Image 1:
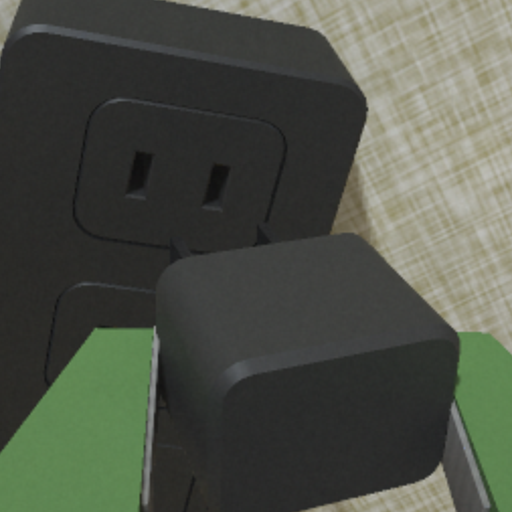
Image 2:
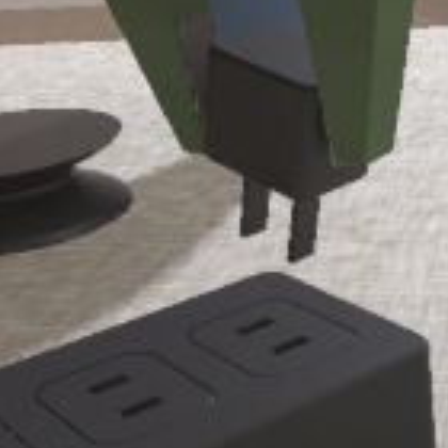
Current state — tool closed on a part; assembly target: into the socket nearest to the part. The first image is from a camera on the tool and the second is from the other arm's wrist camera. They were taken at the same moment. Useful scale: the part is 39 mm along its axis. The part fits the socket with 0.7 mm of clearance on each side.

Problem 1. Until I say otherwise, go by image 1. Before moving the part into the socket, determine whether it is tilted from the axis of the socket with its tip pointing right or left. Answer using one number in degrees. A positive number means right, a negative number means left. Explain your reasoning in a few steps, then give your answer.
Tip at (218, 248)
30 mm back along its center line: (303, 377)
If it were straight, that would be at (245, 392)
The difference has a component of 60.4 px right
At about 9.07 px/mm, that's 60.4 / 9.07 = 6.7 mm
Its back end leans asin(6.7 / 30) = 13° that way, so its tip points left
So: -13
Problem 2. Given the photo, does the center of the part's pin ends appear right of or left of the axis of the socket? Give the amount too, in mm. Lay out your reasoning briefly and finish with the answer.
Tip at (218, 248), socket at (179, 181)
Gap along the axis ≈ 20.5 mm
Pushed straight in, it lands at (205, 181)
Its miss has a component of 26.5 px right
Scale that way ≈ 6.19 px/mm
Offset = 26.5 / 6.19 = 4.3 mm
So: right, 4.3 mm
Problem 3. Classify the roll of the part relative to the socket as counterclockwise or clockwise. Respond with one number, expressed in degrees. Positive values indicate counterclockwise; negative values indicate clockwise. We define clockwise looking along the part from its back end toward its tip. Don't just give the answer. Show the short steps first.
Across its tip, its midline runs from (169, 256) to (265, 241)
Matched to the socket, that would run from (170, 246) to (264, 250)
So it's rolled about 12° counterclockwise
So: 12
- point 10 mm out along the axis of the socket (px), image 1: (182, 211)
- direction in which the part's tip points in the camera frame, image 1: [-0.30, -0.39, 0.87]
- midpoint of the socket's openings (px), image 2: (272, 335)
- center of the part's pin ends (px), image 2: (276, 246)
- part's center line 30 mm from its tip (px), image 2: (289, 103)
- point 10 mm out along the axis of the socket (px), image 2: (266, 290)
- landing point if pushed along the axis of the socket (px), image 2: (287, 340)
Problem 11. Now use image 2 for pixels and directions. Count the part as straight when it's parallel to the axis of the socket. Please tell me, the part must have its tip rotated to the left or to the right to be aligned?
To the right.
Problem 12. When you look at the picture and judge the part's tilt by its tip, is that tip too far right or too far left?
The tip is too far left.
